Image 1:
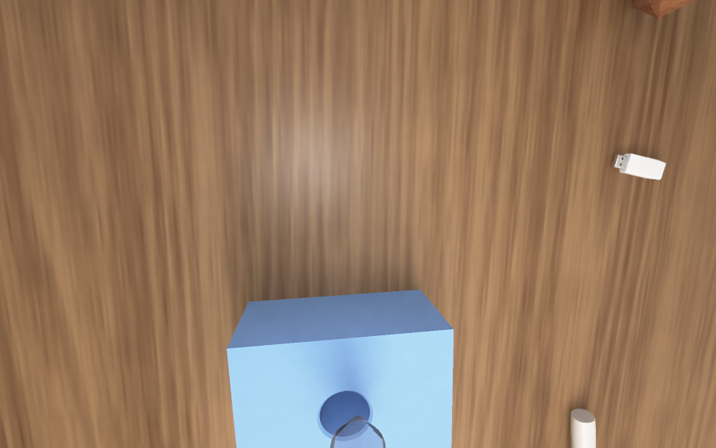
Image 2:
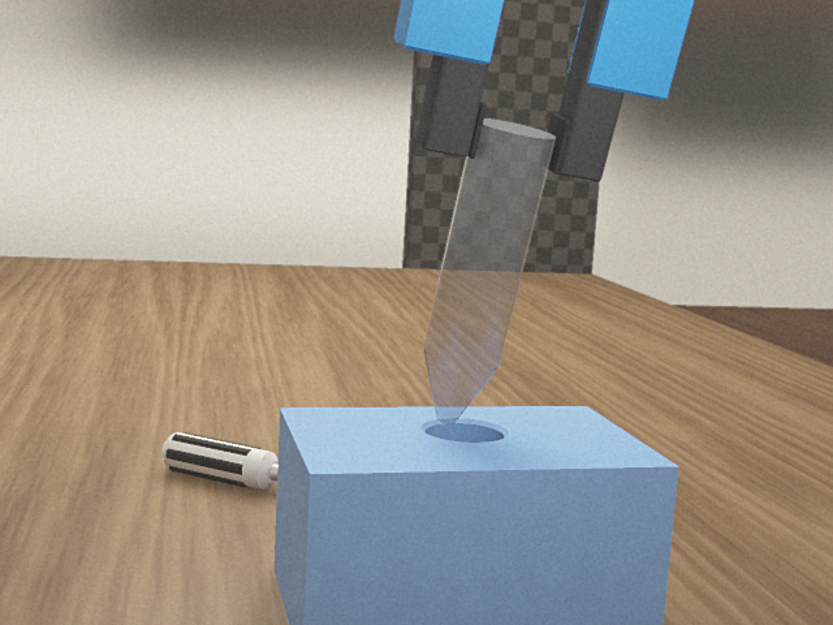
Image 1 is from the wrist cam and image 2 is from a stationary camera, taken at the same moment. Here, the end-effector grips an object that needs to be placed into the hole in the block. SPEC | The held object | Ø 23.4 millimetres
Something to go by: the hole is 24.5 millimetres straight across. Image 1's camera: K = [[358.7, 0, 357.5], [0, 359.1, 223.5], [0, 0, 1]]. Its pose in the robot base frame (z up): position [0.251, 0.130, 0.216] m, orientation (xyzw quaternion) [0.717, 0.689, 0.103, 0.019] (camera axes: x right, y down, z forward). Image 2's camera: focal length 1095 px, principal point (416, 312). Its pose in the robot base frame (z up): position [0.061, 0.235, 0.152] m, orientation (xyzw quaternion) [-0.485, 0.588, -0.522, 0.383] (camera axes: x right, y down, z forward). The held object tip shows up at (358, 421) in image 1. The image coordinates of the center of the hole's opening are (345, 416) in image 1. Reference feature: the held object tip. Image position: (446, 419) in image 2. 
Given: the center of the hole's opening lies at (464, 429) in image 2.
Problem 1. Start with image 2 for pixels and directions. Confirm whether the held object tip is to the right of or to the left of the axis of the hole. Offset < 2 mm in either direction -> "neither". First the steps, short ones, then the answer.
Tip at (446, 419), hole at (464, 429)
Gap along the axis ≈ 2.9 mm
Pushed straight in, it lands at (445, 429)
Its miss has a component of 19.3 px to the left
Scale that way ≈ 3.27 px/mm
Offset = 19.3 / 3.27 = 5.9 mm
=> Left
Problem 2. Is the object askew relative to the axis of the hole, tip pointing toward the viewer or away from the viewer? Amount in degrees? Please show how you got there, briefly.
If it were straight, the object would be seen about 75° from end-on
It's seen about 68° from end-on
Its back end leans 75 - 68 = 7° toward the viewer, so its tip points away from the viewer
=> Away, 7°
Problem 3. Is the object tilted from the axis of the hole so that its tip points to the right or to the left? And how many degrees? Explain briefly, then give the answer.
Tip at (446, 419)
50 mm back along its center line: (482, 265)
If it were straight, that would be at (456, 257)
The difference has a component of 27.0 px to the right
At about 3.39 px/mm, that's 27.0 / 3.39 = 8.0 mm
Its back end leans asin(8.0 / 50) = 9° that way, so its tip points to the left
=> Left, 9°
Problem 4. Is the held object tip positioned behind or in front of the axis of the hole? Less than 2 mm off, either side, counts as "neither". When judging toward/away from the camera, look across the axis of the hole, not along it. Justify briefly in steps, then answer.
Image 2: tip at (446, 419), hole at (464, 429)
Image 1: tip at (358, 421), hole at (345, 416)
Let g be the gap along the axis, d the offset away from image 2's camera, and s the offset to the right in image 2
s ≈ -5.9 mm
In image 2 it looks 2.7 mm out along the axis: 0.96 g + 0.26 d = 2.7
In image 1 it looks 3.1 mm out along the axis: 0.62 g + 0.73 d - 0.28 s = 3.1
Solving: g = 3.0 mm, d = -0.5 mm
=> neither
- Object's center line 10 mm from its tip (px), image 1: (358, 433)
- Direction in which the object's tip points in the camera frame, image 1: [0.00, 0.00, 1.00]
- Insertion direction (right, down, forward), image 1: [-0.12, -0.17, 0.98]
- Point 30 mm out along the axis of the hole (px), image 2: (471, 333)
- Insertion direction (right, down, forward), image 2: [-0.06, 0.99, 0.16]
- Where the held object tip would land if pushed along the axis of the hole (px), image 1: (357, 417)
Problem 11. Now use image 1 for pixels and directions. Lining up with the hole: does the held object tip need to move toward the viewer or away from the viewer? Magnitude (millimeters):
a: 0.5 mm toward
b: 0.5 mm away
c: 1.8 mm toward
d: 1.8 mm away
c
